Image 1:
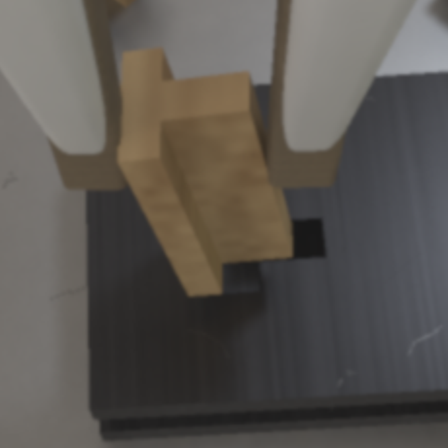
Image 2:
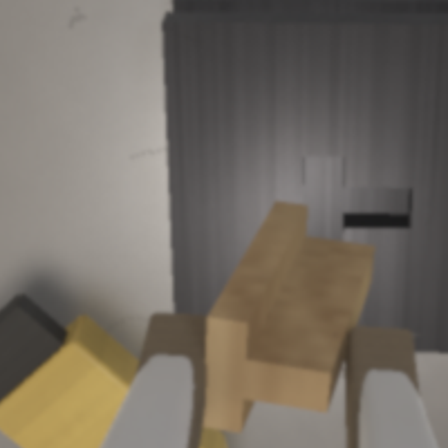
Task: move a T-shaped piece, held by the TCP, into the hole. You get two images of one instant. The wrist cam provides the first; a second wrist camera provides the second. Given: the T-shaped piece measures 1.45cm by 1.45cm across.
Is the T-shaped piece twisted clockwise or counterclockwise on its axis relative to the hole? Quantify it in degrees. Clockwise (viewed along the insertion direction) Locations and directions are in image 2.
Clockwise, 3°
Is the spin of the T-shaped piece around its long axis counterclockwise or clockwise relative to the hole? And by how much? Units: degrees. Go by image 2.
Clockwise, 3°
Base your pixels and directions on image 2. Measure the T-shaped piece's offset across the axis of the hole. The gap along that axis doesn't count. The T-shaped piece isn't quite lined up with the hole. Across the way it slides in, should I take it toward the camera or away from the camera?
toward
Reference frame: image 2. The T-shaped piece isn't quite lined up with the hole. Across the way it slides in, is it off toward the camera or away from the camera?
away
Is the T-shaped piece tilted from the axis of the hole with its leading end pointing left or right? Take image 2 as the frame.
Right
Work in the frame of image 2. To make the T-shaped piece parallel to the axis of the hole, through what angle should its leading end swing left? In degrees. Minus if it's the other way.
10
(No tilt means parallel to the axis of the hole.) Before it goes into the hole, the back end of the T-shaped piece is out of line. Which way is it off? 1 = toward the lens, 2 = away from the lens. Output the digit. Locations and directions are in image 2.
1
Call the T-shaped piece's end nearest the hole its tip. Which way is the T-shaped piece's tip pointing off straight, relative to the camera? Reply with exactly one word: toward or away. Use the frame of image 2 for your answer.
away
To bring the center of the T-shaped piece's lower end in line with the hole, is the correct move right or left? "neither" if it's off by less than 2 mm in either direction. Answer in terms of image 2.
Right
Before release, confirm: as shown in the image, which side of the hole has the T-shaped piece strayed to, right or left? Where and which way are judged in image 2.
Left
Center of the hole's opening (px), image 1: (270, 240)
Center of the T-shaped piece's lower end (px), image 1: (240, 244)
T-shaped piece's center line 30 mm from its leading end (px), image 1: (196, 130)
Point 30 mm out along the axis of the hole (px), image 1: (279, 136)
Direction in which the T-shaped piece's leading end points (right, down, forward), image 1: [0.24, 0.41, 0.88]
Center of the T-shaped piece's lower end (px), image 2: (322, 255)
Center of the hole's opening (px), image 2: (356, 207)
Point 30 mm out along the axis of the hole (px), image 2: (362, 307)
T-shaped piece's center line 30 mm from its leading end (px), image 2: (278, 355)
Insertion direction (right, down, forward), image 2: [0.04, -0.42, 0.91]
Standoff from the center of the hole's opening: 0.78 cm
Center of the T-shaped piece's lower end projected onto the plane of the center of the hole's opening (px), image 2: (322, 231)
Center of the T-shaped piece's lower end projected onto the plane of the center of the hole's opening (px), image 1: (239, 267)
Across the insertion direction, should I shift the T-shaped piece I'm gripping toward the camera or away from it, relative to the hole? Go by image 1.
I should shift it away from the camera.
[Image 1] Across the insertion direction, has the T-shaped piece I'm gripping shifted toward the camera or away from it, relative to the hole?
It has shifted toward the camera.
